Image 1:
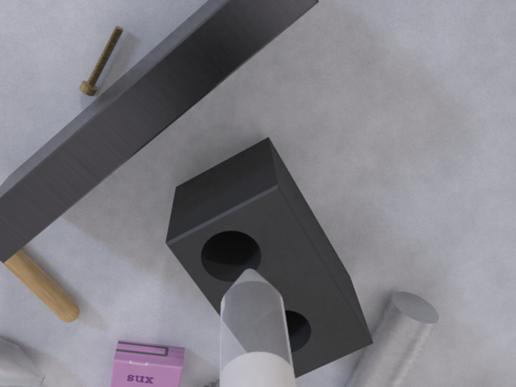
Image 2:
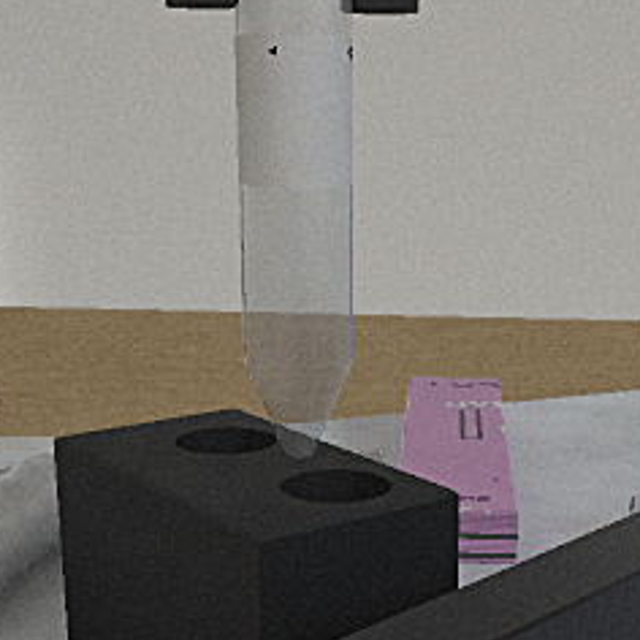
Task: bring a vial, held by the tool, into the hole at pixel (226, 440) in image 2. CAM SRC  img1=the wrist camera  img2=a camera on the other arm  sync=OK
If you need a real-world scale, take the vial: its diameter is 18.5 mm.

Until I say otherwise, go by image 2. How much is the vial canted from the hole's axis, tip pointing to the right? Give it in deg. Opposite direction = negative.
0
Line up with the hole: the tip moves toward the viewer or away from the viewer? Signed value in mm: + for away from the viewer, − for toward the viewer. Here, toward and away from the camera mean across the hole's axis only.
+27
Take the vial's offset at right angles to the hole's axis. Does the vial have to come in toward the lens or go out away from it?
out
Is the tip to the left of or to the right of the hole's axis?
right
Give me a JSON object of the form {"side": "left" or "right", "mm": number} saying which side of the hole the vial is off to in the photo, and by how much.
{"side": "right", "mm": 13}
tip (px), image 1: (249, 274)
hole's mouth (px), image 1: (283, 332)
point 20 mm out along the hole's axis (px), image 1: (289, 373)
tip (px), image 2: (299, 454)
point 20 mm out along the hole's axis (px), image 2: (222, 338)
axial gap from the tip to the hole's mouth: 5 mm
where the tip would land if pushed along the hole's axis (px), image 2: (300, 480)
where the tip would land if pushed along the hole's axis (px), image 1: (249, 266)
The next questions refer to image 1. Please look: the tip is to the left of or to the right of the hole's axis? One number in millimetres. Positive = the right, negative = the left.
-9
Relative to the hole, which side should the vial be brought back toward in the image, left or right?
Right
